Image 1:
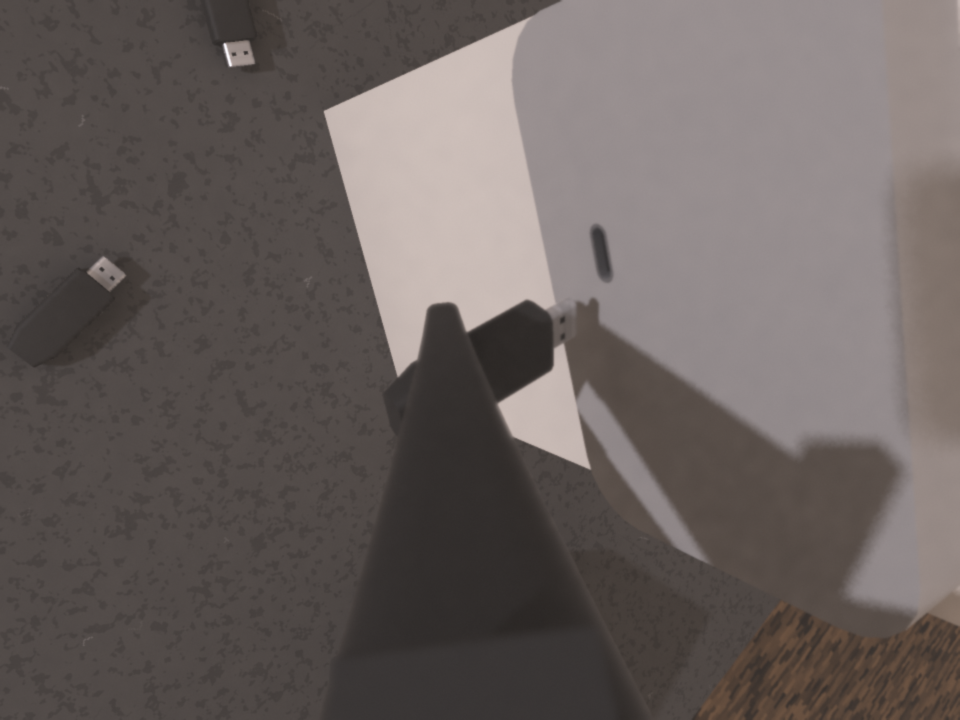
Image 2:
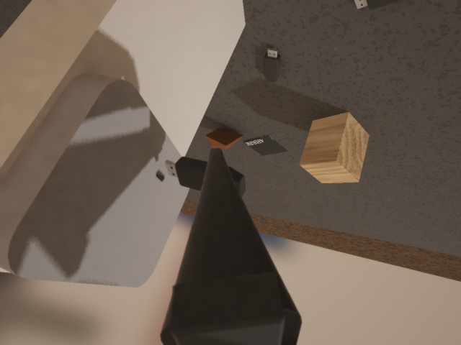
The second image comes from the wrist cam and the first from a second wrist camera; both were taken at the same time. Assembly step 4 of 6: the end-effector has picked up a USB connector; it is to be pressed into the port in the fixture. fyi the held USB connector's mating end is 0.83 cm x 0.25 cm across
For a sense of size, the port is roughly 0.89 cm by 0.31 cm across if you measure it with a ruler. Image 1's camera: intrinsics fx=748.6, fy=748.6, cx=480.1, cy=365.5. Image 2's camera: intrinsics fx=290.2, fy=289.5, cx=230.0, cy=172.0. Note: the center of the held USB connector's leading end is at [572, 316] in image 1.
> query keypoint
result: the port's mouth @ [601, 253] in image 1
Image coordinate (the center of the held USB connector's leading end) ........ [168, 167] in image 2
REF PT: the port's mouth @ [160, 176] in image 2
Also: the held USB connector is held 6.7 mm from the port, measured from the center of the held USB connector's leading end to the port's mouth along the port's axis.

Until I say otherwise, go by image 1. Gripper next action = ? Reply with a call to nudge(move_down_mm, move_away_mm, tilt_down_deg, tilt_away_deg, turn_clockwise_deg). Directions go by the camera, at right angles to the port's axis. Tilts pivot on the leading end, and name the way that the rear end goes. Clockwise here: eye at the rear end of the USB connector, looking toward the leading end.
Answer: nudge(-8.1, -4.6, -8, -2, -26)
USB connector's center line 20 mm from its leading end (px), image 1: [478, 370]
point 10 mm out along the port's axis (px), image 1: [554, 270]
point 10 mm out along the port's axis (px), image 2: [179, 181]
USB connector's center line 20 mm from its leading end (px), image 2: [207, 177]
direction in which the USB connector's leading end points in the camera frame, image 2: [-0.90, -0.21, 0.39]
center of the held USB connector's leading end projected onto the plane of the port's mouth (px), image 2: [154, 163]
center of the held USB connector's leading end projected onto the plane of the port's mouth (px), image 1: [602, 304]
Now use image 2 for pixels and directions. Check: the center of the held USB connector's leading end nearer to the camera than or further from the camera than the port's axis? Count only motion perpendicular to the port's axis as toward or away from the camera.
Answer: nearer
